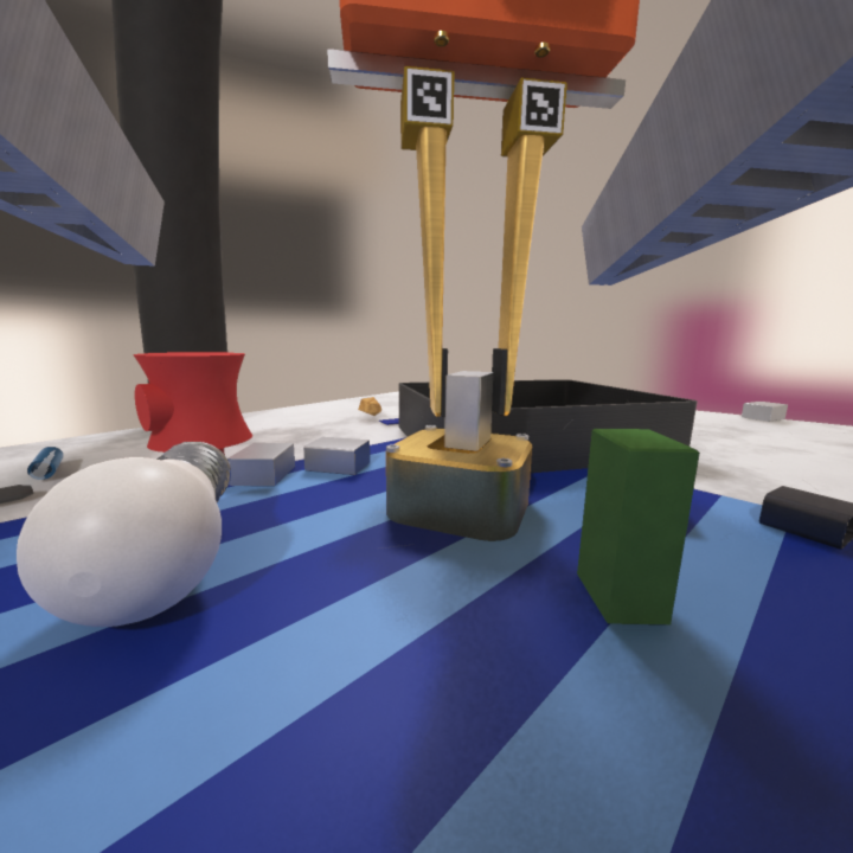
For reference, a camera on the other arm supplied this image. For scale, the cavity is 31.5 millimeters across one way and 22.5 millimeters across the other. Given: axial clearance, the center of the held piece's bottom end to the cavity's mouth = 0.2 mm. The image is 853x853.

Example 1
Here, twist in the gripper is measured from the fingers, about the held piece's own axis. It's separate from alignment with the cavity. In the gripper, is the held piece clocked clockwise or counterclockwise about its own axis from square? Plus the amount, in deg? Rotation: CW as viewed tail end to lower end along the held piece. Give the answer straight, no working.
clockwise, 29.6°
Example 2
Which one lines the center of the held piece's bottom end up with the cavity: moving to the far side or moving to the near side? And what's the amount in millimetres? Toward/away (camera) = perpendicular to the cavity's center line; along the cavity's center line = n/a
far side, 1.1 mm
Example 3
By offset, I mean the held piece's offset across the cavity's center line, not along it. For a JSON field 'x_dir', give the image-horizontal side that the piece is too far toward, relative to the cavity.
right
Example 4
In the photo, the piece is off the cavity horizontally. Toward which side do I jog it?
The left side
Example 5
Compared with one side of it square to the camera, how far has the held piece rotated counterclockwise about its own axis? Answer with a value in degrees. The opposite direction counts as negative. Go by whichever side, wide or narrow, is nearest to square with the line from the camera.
-15.7
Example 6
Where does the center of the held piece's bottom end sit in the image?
[468, 442]
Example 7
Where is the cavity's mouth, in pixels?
[460, 442]
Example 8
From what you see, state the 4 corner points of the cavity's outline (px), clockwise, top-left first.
[423, 448], [448, 432], [493, 436], [475, 454]
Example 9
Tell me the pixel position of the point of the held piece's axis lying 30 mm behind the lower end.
[470, 373]
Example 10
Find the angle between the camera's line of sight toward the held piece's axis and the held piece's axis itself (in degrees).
75.1°
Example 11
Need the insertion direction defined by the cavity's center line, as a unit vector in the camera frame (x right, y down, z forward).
[-0.01, 0.98, 0.22]
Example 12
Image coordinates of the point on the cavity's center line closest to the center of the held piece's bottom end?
[460, 441]
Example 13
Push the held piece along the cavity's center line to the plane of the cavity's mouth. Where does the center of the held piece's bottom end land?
[468, 443]
